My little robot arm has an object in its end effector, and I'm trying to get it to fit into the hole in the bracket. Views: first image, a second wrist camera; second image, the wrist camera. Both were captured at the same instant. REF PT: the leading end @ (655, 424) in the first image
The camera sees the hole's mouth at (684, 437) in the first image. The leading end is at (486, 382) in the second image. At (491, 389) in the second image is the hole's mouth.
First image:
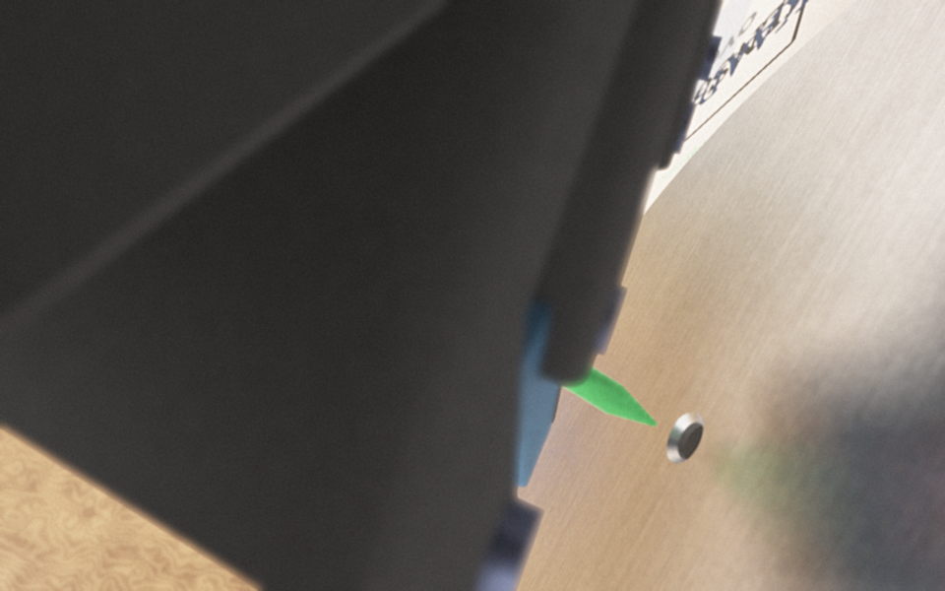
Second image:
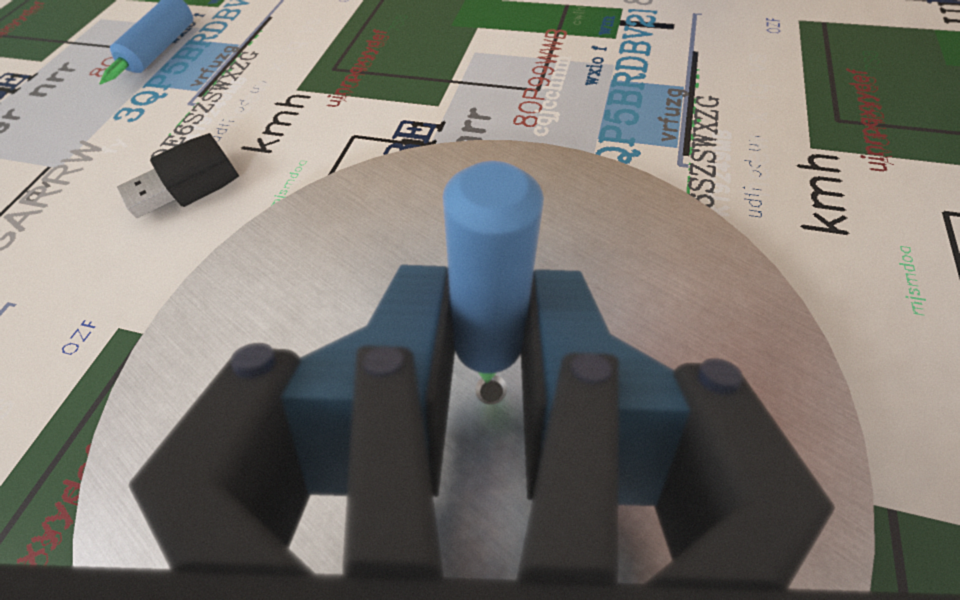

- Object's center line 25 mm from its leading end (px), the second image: (489, 314)
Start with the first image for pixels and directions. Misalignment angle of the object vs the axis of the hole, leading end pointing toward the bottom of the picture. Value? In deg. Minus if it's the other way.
3
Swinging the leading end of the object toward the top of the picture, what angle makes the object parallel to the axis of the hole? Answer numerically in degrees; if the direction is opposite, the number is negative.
3
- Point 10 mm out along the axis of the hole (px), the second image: (487, 368)
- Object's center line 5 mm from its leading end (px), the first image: (619, 402)
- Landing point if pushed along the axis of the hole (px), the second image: (488, 390)
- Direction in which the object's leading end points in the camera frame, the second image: [-0.02, 0.58, 0.82]
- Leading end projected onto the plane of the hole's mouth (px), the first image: (685, 440)
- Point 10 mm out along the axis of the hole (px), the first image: (614, 399)
